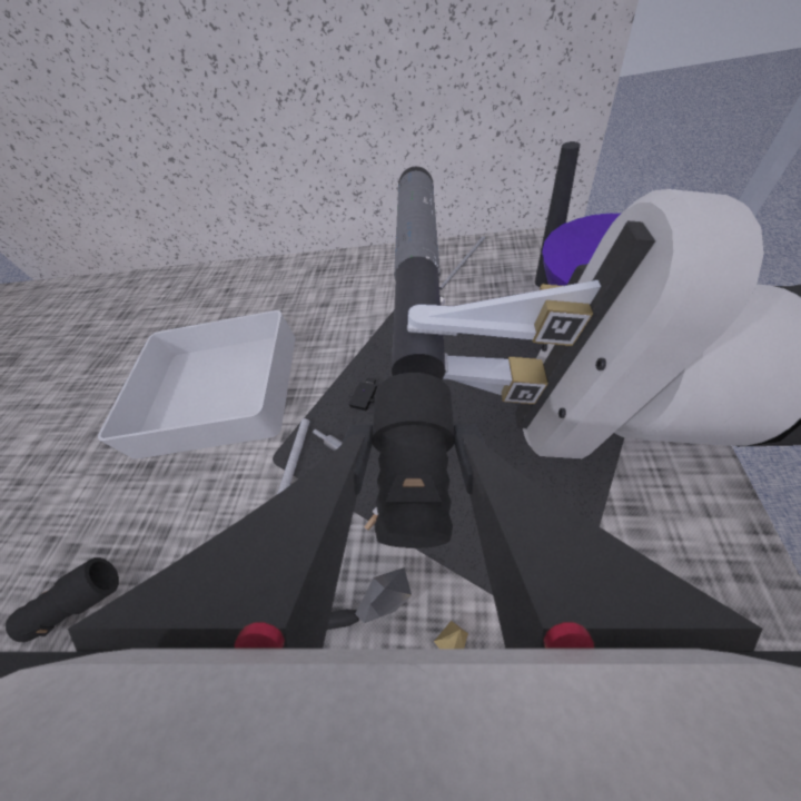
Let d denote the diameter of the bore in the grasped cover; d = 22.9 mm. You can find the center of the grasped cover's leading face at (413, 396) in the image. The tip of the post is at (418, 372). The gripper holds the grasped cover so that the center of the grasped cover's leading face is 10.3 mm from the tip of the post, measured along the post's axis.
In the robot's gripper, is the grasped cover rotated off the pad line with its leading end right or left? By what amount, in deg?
0°
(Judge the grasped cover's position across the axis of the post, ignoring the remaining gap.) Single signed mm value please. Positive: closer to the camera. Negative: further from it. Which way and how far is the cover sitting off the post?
-3
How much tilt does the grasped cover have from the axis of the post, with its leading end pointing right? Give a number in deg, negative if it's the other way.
0
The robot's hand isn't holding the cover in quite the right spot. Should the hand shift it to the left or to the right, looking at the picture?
It should shift it to the right.
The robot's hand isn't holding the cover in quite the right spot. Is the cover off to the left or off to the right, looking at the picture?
It's off to the left.
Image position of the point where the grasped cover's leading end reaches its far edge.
(413, 416)
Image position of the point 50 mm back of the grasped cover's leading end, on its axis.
(413, 525)
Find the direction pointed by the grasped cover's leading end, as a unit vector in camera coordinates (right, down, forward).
[0.00, -0.81, 0.59]
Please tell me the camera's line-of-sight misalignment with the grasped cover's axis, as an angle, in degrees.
55°
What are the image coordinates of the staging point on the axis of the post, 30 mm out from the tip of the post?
(419, 436)
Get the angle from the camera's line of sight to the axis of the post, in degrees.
51°
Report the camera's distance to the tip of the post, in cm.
14.3 cm
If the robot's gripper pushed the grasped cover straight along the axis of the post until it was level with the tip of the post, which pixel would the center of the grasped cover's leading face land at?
(413, 375)
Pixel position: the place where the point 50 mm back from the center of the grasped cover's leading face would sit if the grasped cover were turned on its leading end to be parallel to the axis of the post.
(413, 525)
